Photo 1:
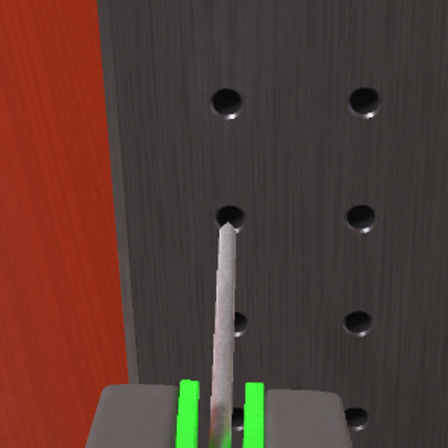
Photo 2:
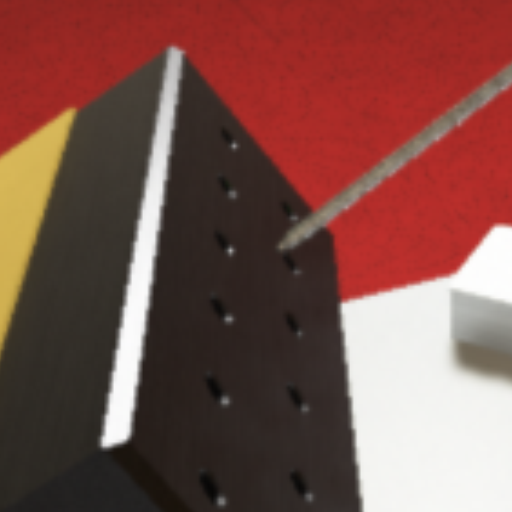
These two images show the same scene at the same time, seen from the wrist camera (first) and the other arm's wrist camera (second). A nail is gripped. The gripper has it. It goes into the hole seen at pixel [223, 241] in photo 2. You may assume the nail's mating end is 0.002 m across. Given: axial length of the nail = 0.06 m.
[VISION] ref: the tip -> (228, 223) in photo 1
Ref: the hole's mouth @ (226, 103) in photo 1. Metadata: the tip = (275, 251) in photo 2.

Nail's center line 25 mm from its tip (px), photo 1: (224, 313)
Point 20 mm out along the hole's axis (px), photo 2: (343, 162)
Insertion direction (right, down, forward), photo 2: [-0.80, 0.58, 0.19]
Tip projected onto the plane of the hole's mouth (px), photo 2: (221, 286)
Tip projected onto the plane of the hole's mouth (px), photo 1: (230, 183)
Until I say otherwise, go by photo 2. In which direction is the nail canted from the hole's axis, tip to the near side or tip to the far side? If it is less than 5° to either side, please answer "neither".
Near side
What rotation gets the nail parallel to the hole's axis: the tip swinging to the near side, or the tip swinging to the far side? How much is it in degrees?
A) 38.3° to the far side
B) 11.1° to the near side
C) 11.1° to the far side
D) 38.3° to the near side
C
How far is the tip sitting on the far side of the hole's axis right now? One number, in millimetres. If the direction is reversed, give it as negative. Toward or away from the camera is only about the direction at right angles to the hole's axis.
-9.8
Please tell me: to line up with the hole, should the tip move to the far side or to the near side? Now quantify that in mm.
9.8 mm to the far side
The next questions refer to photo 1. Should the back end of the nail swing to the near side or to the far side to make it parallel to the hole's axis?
Far side
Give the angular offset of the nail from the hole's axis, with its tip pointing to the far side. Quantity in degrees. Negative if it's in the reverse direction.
11.7
